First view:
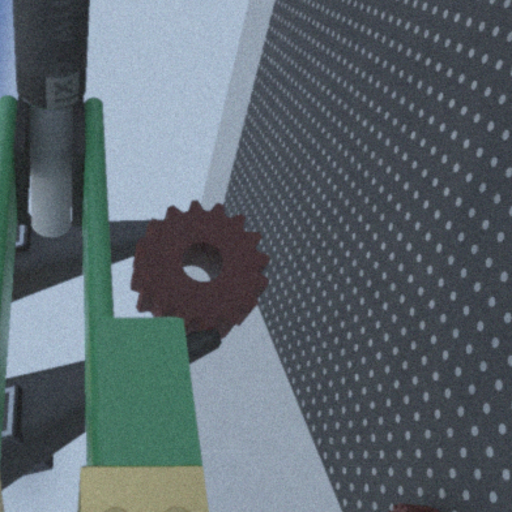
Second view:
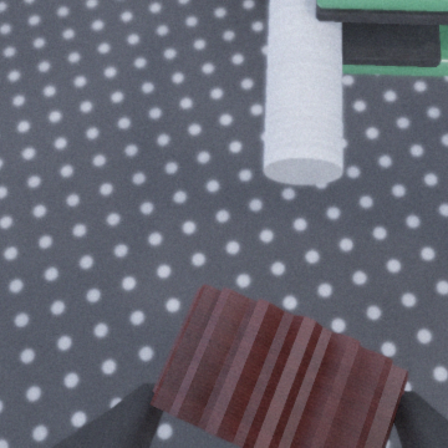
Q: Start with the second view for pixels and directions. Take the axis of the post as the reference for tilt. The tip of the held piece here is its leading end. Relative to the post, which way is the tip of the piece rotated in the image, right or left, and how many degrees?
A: Right, 21 degrees
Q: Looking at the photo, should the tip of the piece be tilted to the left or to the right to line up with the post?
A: To the left.
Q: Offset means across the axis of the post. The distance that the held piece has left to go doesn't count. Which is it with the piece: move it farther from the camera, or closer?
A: Move it closer to the camera, 43.3 mm.
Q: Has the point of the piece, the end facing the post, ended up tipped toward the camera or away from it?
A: Toward the camera
